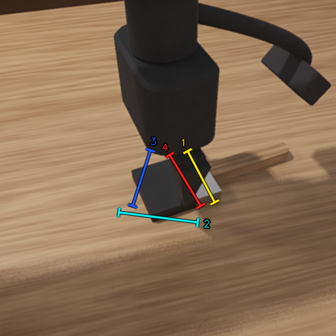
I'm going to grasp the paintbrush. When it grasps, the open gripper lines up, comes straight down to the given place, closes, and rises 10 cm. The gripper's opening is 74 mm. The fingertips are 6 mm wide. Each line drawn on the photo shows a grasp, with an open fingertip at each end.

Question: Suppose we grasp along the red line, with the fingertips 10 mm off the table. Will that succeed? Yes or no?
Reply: Yes
